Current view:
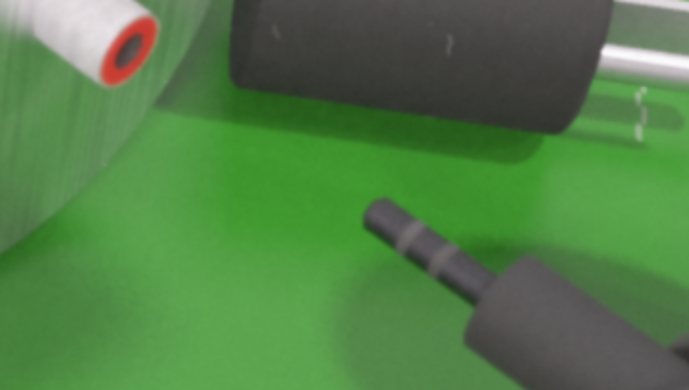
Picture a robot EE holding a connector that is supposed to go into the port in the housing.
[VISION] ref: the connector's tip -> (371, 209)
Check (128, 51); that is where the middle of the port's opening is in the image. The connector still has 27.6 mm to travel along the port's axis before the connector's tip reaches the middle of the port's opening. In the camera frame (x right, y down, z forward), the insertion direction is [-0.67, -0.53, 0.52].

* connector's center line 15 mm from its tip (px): (508, 308)
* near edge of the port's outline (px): (120, 45)
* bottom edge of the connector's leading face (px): (363, 220)
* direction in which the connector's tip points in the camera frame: [-0.67, -0.53, 0.52]
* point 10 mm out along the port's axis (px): (207, 107)
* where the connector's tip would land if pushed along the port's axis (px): (145, 48)
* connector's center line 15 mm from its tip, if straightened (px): (508, 308)
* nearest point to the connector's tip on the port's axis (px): (356, 214)
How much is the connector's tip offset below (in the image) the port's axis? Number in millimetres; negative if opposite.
-1.1
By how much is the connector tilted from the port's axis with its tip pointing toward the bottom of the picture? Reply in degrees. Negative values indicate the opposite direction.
0
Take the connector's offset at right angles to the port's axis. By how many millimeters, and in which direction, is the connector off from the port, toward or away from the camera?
2.4 mm away from the camera
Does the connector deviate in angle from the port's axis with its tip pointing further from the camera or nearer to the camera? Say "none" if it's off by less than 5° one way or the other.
none
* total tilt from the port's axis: 0°
